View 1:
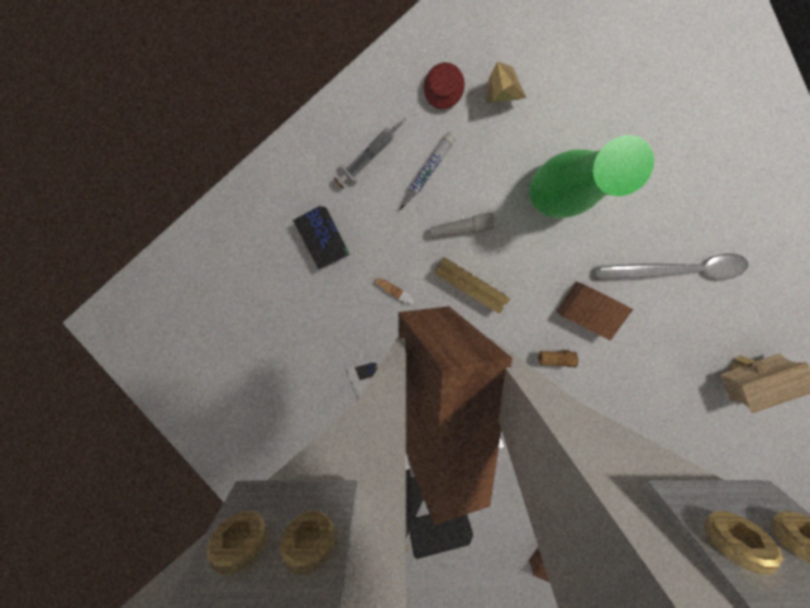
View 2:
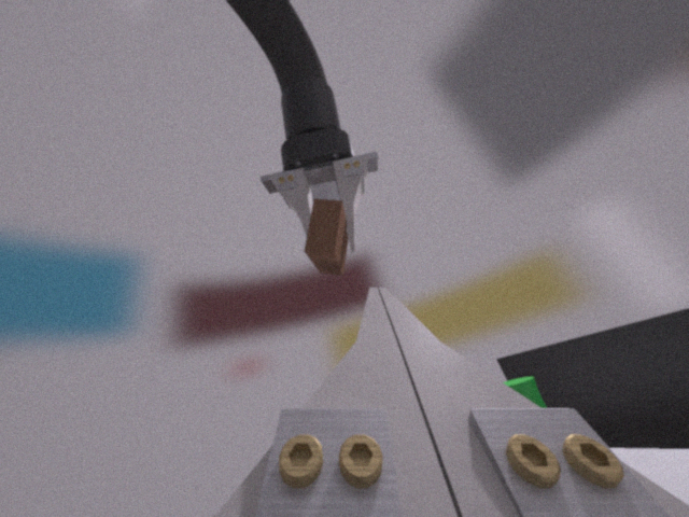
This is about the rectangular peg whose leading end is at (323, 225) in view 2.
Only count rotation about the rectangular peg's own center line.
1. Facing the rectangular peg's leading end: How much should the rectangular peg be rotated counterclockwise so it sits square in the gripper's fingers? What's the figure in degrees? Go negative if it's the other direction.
18
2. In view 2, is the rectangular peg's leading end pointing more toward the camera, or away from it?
Toward
